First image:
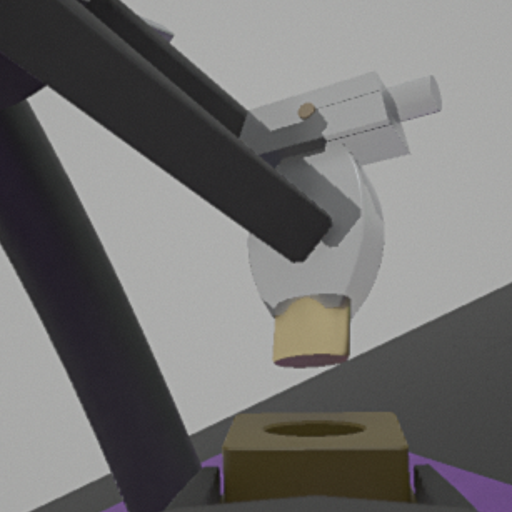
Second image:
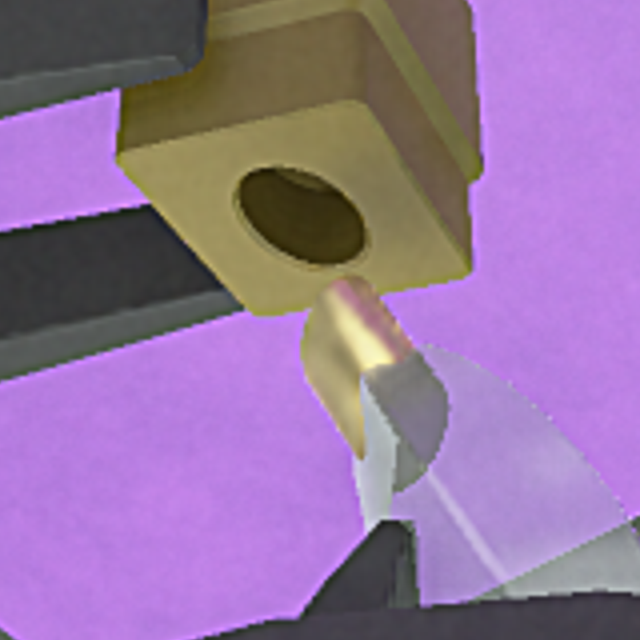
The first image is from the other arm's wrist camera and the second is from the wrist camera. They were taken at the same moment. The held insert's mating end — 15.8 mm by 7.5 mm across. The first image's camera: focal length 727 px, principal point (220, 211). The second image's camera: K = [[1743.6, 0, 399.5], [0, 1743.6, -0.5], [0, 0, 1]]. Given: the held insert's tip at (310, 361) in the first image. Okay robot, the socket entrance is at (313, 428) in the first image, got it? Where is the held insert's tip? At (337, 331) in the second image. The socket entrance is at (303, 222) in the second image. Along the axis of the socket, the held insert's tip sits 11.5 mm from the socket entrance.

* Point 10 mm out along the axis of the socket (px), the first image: (311, 373)
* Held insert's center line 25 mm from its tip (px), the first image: (314, 243)
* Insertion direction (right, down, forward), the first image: [0.04, 1.00, -0.02]
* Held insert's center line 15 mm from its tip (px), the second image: (430, 468)
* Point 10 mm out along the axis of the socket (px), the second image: (302, 323)
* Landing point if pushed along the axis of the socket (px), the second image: (336, 214)
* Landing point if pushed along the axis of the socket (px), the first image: (313, 423)
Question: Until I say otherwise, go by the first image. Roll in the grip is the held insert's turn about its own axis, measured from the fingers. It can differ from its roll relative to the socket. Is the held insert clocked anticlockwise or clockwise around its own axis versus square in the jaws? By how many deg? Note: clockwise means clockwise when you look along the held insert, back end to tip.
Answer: 11° clockwise
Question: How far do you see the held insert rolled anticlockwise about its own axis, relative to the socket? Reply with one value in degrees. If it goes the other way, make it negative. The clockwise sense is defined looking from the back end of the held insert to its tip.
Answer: -26
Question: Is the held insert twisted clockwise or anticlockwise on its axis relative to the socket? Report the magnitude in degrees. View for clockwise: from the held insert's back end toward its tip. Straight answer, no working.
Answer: 26° clockwise
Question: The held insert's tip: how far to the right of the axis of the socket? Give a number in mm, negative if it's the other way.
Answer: 0
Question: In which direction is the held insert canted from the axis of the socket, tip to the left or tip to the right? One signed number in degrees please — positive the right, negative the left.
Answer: -5
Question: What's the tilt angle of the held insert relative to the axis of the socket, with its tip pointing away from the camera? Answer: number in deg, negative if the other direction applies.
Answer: -30
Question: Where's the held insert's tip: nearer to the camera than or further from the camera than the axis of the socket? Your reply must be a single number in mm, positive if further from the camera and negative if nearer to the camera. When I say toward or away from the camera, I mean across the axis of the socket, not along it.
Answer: 3
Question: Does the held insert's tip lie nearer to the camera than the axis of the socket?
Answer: No
